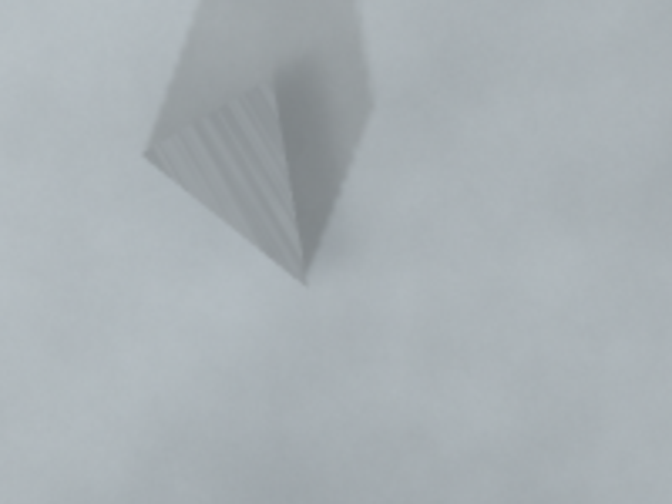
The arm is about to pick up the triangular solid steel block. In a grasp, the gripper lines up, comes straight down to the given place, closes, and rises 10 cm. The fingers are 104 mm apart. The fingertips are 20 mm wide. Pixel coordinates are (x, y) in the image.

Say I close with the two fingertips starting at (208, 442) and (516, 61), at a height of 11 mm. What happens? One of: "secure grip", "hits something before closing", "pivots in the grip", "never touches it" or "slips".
secure grip
